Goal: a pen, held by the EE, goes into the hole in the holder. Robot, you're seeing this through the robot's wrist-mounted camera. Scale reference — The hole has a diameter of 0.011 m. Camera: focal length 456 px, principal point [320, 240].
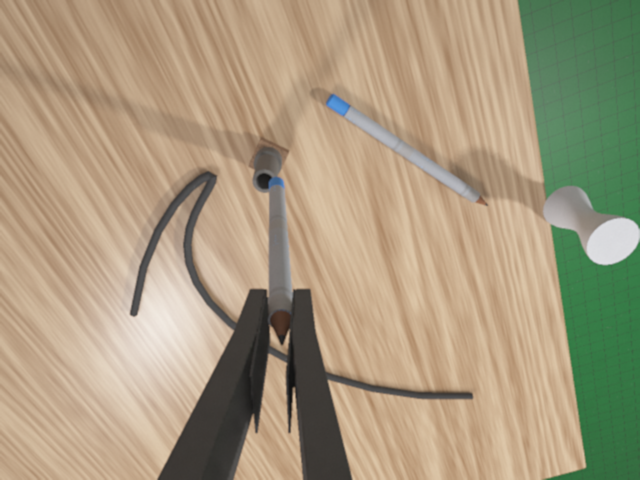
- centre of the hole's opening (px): [264, 181]
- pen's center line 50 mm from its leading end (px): [277, 217]
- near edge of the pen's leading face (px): [277, 177]
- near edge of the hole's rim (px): [265, 173]
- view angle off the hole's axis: 20°
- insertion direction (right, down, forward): [-0.05, -0.45, 0.89]
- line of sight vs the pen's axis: 21°
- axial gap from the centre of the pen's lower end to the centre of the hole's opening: 6.6 mm
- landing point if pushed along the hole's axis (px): [277, 179]
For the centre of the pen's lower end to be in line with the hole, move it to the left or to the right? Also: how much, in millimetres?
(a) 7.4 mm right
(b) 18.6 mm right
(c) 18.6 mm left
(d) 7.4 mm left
d
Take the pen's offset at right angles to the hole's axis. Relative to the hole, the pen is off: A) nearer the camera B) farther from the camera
A
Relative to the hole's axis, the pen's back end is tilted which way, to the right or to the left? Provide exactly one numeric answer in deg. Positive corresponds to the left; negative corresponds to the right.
-3
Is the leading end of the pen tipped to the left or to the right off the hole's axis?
left
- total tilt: 3°
